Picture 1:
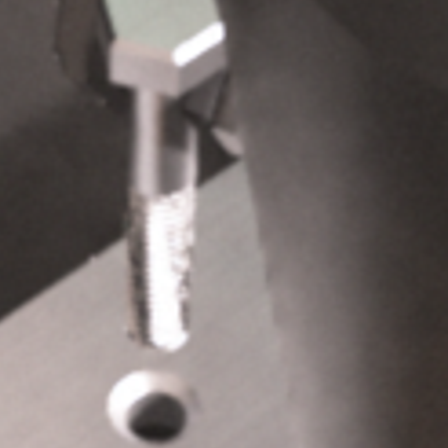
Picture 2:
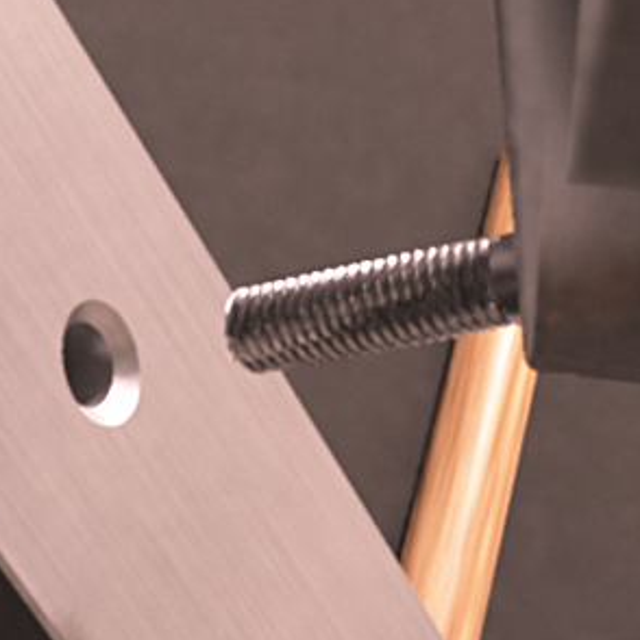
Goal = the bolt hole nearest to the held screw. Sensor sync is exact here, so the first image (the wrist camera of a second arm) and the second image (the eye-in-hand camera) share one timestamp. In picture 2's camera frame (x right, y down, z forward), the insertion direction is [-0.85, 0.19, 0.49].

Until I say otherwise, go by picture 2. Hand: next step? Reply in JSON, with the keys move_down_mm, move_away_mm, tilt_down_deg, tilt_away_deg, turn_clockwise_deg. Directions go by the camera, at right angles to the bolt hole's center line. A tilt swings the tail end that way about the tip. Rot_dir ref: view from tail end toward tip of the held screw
{"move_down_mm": 0.0, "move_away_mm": 0.0, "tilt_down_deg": 0, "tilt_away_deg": 0, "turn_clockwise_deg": 0}
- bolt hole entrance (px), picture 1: x=155, y=408
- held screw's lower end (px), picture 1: x=157, y=327
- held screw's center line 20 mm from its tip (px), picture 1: x=159, y=173
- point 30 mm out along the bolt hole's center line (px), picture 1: x=160, y=191
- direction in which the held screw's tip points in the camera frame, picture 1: [-0.04, 0.55, 0.84]
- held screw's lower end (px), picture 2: x=245, y=332
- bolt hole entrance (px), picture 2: x=101, y=362
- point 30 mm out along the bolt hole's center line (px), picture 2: x=480, y=285
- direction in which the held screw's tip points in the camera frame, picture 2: [-0.85, 0.19, 0.49]
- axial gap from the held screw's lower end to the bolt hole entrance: 12.1 mm
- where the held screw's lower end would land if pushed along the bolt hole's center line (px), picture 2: x=101, y=361
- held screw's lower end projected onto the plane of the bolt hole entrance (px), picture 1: x=155, y=408
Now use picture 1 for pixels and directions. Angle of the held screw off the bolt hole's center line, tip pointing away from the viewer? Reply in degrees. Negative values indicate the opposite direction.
0
